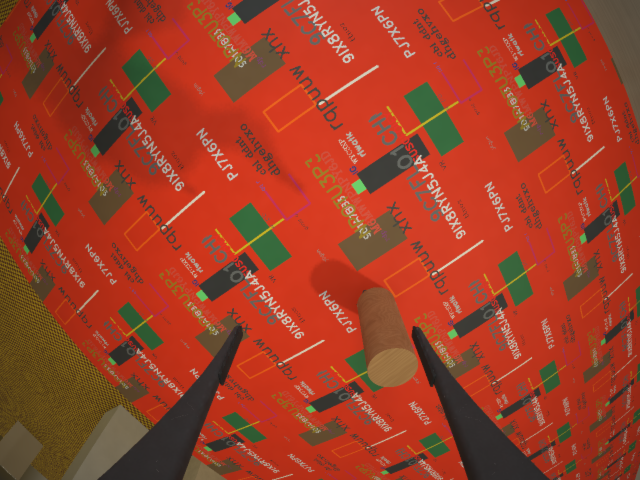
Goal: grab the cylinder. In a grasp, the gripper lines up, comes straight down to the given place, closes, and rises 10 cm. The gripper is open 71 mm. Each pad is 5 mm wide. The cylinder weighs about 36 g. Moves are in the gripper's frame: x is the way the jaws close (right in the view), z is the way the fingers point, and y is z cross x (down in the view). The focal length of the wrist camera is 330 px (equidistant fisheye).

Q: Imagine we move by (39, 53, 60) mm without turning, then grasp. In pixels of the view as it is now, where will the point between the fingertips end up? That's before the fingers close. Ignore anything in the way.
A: (386, 347)

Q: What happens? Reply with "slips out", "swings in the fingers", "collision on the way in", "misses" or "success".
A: success

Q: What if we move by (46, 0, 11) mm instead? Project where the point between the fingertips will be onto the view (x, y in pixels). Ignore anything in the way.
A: (428, 316)

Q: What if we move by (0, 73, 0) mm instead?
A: (326, 441)
